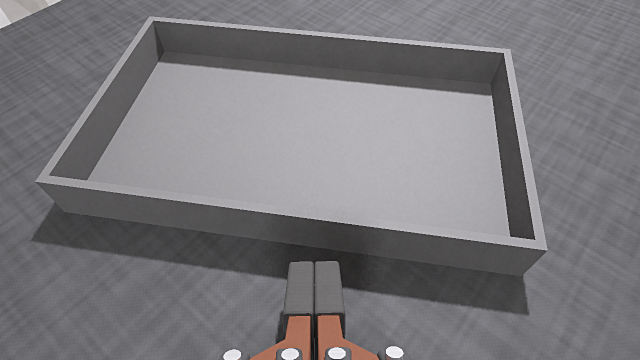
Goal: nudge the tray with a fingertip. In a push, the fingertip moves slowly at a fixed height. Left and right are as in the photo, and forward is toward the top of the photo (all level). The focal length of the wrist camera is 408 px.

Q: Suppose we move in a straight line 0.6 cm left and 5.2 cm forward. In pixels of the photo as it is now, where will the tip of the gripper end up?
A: [303, 179]

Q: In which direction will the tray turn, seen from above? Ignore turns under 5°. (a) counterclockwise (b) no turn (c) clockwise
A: b

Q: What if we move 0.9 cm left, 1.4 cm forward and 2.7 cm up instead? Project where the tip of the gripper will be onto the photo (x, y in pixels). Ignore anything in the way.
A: [290, 218]

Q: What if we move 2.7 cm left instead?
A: [248, 283]

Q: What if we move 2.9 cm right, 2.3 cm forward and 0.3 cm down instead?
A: [381, 235]

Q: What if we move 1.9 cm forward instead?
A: [314, 241]
